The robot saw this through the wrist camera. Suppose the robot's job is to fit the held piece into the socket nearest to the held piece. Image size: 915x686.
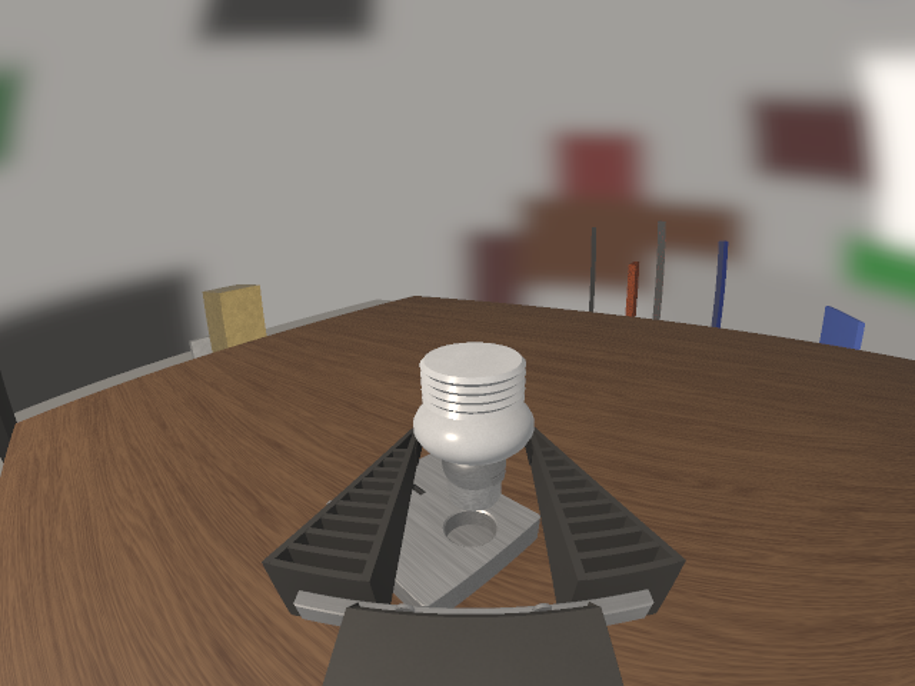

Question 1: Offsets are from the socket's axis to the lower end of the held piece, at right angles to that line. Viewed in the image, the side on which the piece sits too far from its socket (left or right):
Right

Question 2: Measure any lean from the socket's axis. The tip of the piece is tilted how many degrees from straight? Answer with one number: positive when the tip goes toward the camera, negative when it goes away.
-1.5°

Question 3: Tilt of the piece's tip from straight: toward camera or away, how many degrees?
Away, 1.5°

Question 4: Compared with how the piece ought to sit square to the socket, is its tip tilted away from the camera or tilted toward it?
Away from the camera
